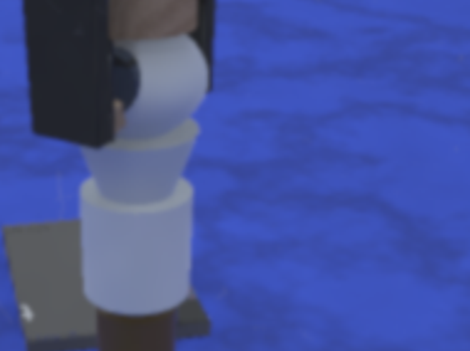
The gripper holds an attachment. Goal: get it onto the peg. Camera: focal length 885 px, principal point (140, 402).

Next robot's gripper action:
It's lined up and straight, so guide it straight on.
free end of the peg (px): (136, 298)
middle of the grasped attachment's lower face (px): (136, 288)
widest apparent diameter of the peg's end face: 70 px
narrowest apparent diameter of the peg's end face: 35 px
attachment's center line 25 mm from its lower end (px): (136, 169)
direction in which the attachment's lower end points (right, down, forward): [0.00, 0.81, 0.59]
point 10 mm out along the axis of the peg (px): (136, 253)
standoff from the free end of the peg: 2 mm
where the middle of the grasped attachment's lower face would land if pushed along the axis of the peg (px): (136, 298)
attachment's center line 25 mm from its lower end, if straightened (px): (136, 169)
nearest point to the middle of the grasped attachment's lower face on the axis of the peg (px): (136, 288)
